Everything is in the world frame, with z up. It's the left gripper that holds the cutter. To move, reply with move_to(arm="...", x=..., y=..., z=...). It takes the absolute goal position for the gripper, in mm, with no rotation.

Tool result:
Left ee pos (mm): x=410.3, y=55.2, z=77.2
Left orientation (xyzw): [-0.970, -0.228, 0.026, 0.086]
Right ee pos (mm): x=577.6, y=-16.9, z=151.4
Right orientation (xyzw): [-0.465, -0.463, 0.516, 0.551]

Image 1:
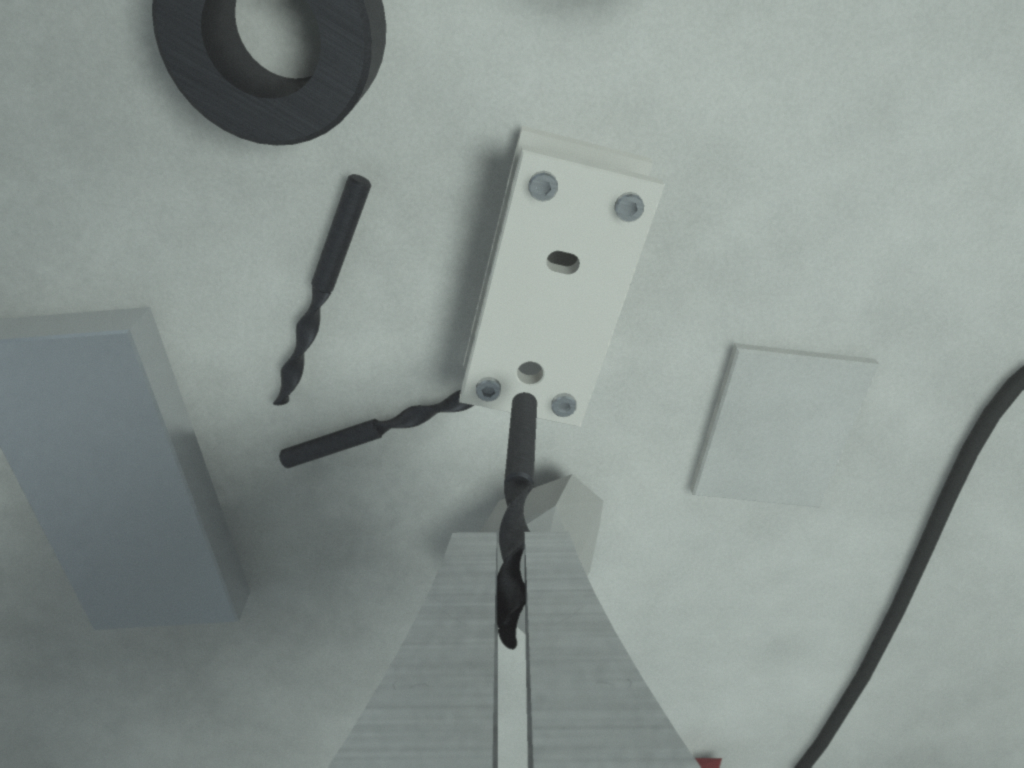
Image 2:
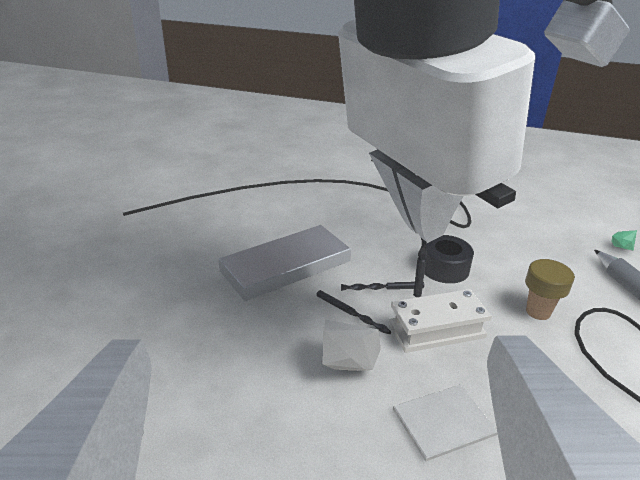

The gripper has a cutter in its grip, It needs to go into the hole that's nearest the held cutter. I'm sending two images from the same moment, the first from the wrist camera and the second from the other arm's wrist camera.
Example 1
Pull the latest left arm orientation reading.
[-0.970, -0.228, 0.026, 0.086]
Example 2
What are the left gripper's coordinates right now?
x=410.3, y=55.2, z=77.2
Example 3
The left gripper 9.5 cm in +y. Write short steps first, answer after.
Now at x=410.3, y=55.2, z=77.2
Move by x=0.0, y=95.0, z=0.0
x: 410.3 + 0.0 = 410.3
y: 55.2 + 95.0 = 150.2
z: 77.2 + 0.0 = 77.2
Answer: move_to(arm="left", x=410.3, y=150.2, z=77.2)
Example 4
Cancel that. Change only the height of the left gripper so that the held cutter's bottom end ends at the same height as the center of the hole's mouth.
move_to(arm="left", x=410.3, y=55.2, z=64.9)
